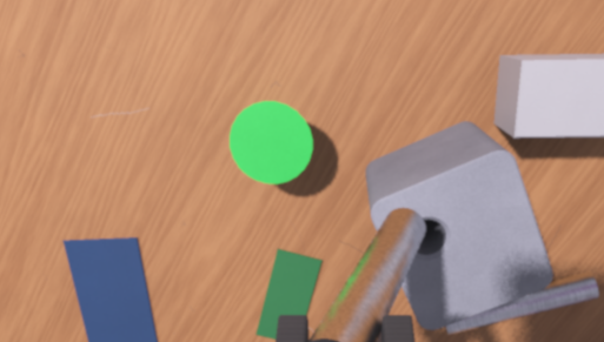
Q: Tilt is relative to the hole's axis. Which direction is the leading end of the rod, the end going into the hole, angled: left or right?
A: right
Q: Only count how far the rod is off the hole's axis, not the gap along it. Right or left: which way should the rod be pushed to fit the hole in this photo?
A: It should be pushed to the right.
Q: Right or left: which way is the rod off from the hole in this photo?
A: It's off to the left.
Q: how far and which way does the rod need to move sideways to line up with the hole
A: 6.0 mm right
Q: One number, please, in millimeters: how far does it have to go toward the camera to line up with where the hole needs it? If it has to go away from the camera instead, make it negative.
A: -15.0 mm
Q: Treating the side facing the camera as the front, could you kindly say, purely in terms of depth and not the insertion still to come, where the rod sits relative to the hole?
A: In front of it
